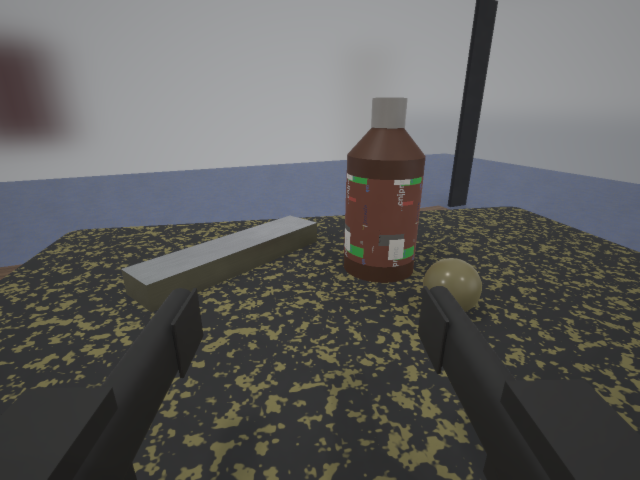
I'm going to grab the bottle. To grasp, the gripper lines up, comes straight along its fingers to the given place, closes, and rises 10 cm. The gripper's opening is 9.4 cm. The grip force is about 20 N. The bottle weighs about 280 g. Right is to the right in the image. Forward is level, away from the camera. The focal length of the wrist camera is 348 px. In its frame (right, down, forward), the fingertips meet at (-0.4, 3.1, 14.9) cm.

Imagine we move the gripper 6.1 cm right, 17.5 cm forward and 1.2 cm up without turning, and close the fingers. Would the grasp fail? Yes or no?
No

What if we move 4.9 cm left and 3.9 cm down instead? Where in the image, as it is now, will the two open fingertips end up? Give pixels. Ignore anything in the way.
(104, 384) and (306, 381)

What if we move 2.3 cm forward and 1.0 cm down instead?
(217, 304) and (405, 302)

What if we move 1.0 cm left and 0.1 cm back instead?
(175, 313) and (396, 311)
